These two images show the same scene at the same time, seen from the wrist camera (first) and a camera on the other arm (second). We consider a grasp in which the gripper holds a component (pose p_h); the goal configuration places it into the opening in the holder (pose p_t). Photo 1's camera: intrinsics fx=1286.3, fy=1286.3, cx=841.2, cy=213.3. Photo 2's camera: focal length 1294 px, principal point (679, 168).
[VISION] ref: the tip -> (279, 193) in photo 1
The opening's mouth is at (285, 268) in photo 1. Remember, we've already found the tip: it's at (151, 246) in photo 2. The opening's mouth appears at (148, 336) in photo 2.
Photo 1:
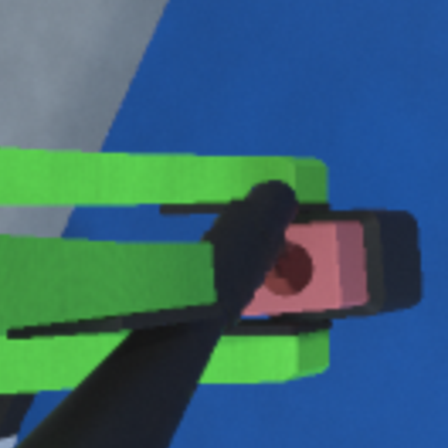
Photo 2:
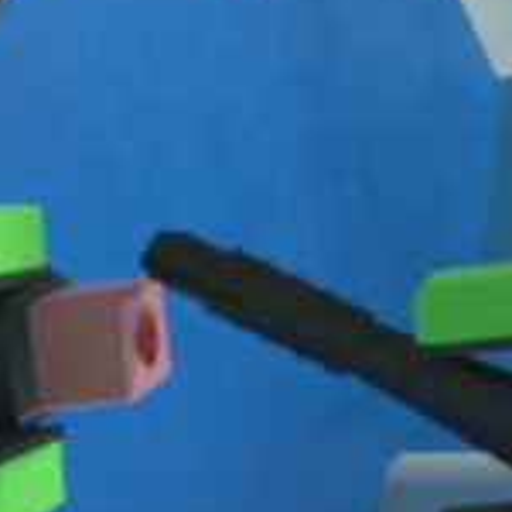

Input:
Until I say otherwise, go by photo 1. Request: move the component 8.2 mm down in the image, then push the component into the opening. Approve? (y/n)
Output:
No. Swing the component's tail end 32° up in the image, pivoting on its tip. Roll it 23° clockwise, as seen from its tail end. Then make that move, and push it straight in.
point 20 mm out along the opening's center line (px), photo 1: (191, 276)
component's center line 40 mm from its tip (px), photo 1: (108, 438)
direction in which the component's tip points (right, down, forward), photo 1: [-0.02, -0.52, 0.86]
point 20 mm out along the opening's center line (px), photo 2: (367, 315)
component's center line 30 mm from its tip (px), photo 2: (446, 386)
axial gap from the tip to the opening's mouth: 1.1 mm
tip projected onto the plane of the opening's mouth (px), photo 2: (139, 247)
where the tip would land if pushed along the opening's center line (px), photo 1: (283, 193)

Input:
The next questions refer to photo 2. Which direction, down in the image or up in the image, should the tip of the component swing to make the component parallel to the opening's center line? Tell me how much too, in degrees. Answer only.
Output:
down, 31°

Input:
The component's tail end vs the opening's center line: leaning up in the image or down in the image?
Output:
down
